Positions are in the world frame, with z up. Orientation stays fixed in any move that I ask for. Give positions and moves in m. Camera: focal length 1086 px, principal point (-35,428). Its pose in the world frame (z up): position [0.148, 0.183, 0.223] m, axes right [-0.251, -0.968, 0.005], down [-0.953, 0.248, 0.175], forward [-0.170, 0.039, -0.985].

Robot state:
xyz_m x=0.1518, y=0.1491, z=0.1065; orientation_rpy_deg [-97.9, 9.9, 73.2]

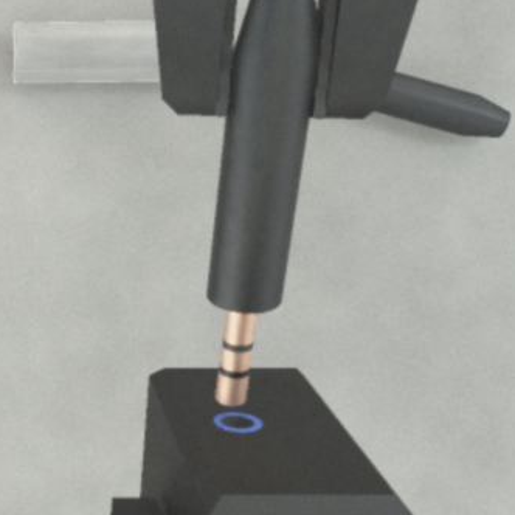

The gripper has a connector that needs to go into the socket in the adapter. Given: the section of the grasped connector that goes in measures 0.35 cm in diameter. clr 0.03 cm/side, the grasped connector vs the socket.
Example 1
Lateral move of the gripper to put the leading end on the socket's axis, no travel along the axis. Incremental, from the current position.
x=-0.0004, y=-0.0009, z=0.0007
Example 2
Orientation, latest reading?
[-97.9, 9.9, 73.2]
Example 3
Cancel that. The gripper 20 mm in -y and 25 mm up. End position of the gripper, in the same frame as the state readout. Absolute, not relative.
x=0.1518, y=0.1291, z=0.1315
